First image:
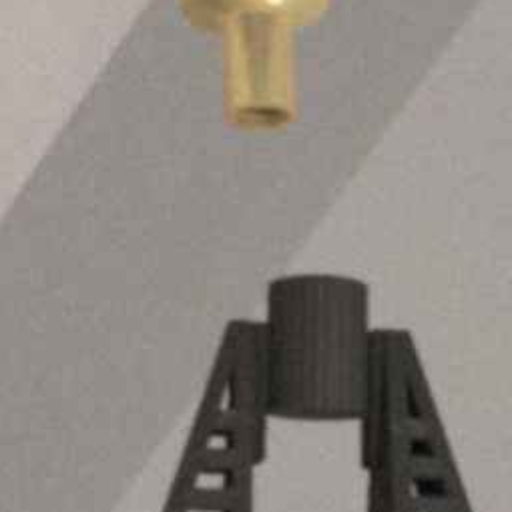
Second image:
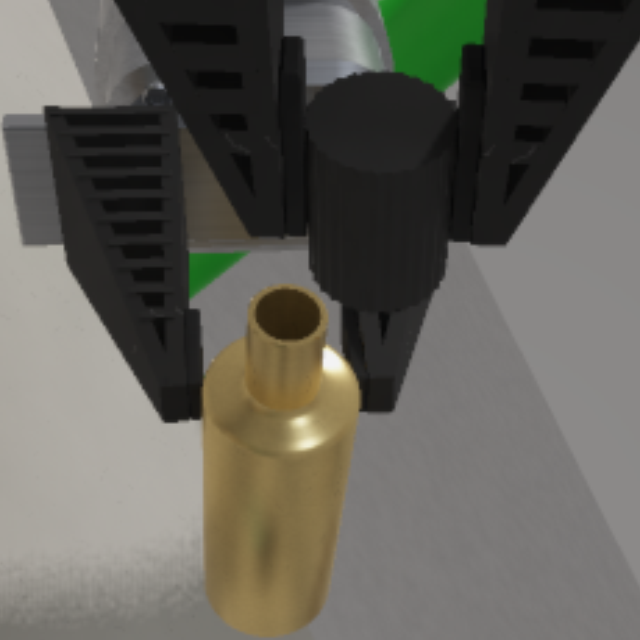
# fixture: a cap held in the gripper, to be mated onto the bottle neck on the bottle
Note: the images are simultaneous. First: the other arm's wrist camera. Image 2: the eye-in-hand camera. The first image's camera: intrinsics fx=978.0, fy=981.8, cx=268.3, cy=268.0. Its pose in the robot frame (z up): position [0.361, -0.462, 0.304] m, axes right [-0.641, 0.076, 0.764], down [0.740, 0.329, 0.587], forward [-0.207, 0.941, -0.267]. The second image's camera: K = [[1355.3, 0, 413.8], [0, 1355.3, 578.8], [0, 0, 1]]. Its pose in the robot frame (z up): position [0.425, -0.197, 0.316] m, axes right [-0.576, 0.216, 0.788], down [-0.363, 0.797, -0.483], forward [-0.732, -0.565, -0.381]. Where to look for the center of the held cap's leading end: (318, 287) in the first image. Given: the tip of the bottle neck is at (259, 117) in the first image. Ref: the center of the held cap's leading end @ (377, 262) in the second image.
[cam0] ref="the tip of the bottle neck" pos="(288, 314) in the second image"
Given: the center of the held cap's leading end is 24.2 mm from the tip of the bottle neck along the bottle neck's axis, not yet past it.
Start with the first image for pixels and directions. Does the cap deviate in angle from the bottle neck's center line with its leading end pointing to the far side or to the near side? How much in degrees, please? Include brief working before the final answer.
If it were straight, the cap would be seen about 81° from end-on
It's seen about 76° from end-on
Its back end leans 81 - 76 = 5° to the near side, so its leading end points to the far side
Answer: 5 degrees to the far side
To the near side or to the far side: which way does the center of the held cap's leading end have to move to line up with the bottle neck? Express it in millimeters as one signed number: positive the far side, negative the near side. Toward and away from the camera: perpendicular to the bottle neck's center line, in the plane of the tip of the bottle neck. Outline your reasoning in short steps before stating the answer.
The first image: leading end at (318, 287), bottle neck at (259, 117)
The second image: leading end at (377, 262), bottle neck at (288, 314)
Let g be the gap along the axis, d the offset away from the first image's camera, and s the offset to the right in the first image
s ≈ 7.7 mm
In the first image it looks 26.7 mm out along the axis: 0.94 g + 0.33 d - 0.01 s = 26.7
In the second image it looks 6.9 mm out along the axis: 0.62 g - 0.77 d + 0.14 s = 6.9
Solving: g = 24.3 mm, d = 12.0 mm
Answer: -12.0
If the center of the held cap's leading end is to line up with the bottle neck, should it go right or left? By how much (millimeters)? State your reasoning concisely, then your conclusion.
Leading end at (318, 287), bottle neck at (259, 117)
Gap along the axis ≈ 24.2 mm
Pushed straight on, it lands at (309, 139)
Its miss has a component of 49.5 px right
Scale that way ≈ 6.4 px/mm
Offset = 49.5 / 6.4 = 7.7 mm
Answer: 7.7 mm left
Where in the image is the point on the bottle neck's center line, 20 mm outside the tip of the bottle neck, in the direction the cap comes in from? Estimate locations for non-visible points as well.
(265, 248)
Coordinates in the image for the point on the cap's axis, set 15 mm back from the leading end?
(316, 381)
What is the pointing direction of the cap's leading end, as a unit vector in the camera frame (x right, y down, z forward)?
[0.03, -0.96, 0.27]
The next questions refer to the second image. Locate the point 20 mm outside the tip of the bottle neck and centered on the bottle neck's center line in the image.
(296, 209)
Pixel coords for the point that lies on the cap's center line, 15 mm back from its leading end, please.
(380, 159)
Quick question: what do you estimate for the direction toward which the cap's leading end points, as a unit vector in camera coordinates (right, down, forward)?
[-0.04, 0.53, 0.85]
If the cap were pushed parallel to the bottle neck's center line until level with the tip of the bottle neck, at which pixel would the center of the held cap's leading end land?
(358, 385)
